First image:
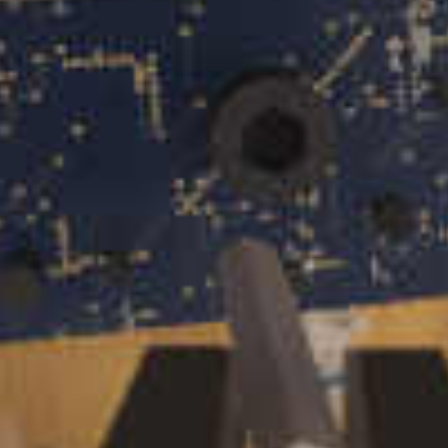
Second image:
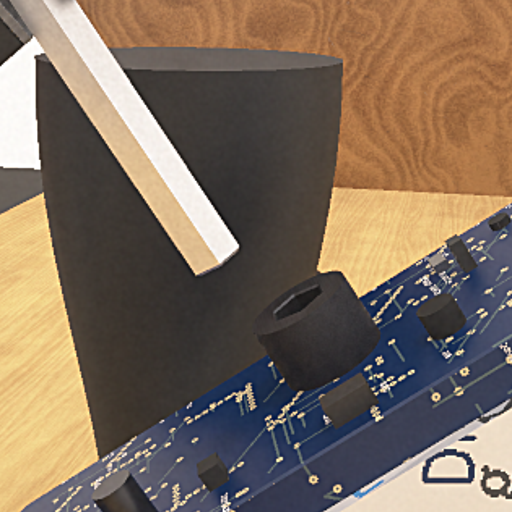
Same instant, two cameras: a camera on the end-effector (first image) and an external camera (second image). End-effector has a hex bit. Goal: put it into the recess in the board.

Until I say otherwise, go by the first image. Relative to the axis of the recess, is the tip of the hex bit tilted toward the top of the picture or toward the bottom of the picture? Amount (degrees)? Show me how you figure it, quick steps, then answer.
Tip at (248,267)
50 mm back along its center line: (291,430)
If it were straight, that would be at (291,430)
The difference has a component of 0.0 px toward the bottom of the picture
At about 10.16 px/mm, that's 0.0 / 10.16 = 0.0 mm
Its rear end leans asin(0.0 / 50) = 0° that way
Answer: 0°
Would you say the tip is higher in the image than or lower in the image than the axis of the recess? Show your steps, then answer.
Tip at (248,267), recess at (274,141)
Gap along the axis ≈ 16.1 mm
Pushed straight in, it lands at (239,233)
Its miss has a component of 90.8 px toward the bottom of the picture
Scale that way ≈ 6.91 px/mm
Offset = 90.8 / 6.91 = 13.1 mm
Answer: lower
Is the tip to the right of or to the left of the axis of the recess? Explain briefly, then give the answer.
Tip at (248,267), recess at (274,141)
Gap along the axis ≈ 16.1 mm
Pushed straight in, it lands at (239,233)
Its miss has a component of 36.6 px left
Scale that way ≈ 7.08 px/mm
Offset = 36.6 / 7.08 = 5.2 mm
Answer: left
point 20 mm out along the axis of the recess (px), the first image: (290,173)
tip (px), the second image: (217,261)
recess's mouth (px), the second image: (297,302)
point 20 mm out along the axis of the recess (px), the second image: (231,202)
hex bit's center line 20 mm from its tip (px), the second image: (144,151)
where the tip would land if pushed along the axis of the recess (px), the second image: (274,345)
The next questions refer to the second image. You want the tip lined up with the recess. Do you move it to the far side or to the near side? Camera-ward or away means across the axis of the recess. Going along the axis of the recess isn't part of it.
far side
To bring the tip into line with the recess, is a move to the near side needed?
no
